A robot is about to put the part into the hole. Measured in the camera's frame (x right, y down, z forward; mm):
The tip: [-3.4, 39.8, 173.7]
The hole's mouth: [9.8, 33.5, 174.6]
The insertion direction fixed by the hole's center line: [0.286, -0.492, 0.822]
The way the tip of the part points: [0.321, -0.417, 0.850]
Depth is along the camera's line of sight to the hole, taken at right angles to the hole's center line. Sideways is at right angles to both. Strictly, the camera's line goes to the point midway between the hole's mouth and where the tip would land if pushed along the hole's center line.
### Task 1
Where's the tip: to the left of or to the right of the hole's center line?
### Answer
Left

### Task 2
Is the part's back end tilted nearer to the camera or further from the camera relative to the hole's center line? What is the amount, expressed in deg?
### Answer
4° nearer

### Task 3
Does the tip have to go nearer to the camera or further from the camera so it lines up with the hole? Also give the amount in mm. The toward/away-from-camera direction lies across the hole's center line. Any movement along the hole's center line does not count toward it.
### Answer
7.9 mm nearer

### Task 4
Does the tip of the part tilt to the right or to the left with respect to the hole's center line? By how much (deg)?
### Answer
3° right
